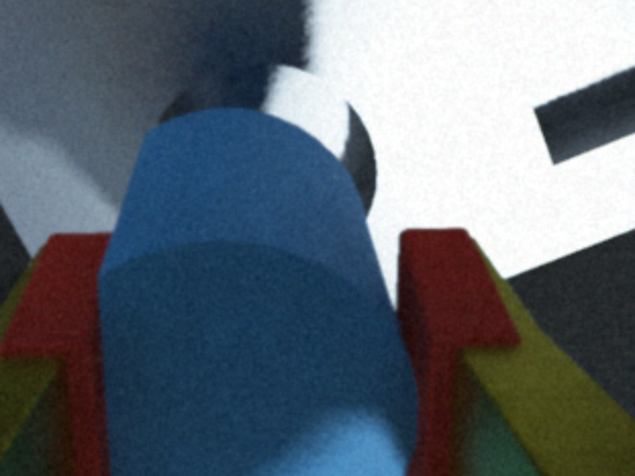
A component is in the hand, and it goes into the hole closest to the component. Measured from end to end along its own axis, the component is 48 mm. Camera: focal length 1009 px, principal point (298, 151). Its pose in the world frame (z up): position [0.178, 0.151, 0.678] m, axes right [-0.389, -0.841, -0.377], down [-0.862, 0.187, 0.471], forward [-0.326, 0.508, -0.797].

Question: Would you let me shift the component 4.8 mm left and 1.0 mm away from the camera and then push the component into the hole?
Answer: No. That move goes the wrong way. Roll the component 23 deg counterclockwise, as seen from its rear end. Move the component 4.8 mm right and 1.0 mm away from the camera. Then push it straight in.

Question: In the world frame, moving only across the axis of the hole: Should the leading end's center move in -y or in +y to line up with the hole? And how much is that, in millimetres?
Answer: -y, 3.5 mm

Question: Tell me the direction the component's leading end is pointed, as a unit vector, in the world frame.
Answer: [-0.03, 0.47, -0.88]

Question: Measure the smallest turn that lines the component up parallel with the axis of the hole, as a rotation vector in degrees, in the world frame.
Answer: [-1, -1, -1]

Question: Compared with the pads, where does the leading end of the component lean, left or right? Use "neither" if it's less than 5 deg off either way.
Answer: neither

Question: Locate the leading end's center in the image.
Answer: (229, 240)

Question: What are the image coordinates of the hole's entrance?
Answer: (261, 178)

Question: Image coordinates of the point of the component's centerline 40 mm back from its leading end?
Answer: (223, 384)

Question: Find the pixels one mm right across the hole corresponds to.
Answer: 5.8

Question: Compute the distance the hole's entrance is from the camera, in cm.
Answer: 17.5 cm

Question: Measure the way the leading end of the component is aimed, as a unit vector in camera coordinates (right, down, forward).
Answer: [-0.05, -0.31, 0.95]

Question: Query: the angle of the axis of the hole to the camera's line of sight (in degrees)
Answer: 21 deg

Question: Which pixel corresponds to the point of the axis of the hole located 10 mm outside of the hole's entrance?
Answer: (261, 200)

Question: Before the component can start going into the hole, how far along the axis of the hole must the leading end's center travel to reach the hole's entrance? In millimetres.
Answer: 28.0 mm

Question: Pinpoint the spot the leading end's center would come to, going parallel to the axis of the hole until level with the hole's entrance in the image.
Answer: (233, 172)

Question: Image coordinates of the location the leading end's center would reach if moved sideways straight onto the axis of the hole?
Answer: (261, 247)

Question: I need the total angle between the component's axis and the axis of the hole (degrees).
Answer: 2 deg
